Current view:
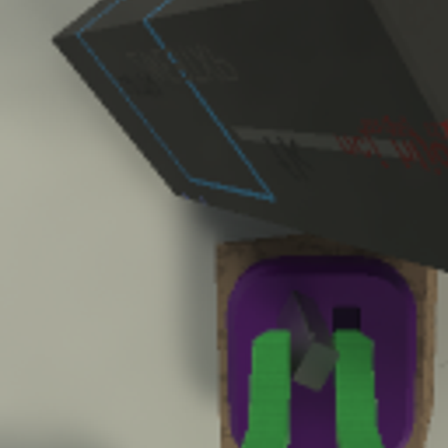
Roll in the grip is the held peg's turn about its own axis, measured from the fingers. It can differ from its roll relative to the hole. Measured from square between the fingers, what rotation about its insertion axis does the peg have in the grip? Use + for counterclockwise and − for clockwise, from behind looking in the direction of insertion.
-29°
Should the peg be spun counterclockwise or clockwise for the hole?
Counterclockwise
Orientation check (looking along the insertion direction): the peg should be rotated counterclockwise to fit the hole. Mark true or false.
True
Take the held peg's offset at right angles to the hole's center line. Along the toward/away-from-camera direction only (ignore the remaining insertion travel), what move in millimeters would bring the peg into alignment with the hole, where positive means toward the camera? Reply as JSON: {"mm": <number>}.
{"mm": -3.3}
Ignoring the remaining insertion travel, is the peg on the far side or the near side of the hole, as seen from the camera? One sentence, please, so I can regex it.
It is on the near side.
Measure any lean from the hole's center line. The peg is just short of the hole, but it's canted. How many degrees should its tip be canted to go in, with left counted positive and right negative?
-9°
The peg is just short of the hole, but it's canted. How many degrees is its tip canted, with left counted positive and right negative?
+9°
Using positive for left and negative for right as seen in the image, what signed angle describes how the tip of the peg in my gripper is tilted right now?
9°
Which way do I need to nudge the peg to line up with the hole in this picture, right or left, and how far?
Right, 9.3 mm
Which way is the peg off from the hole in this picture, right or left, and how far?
Left, 9.3 mm
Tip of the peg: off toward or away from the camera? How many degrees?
Toward, 6°
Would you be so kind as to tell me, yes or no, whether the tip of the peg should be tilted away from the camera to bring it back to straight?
Yes
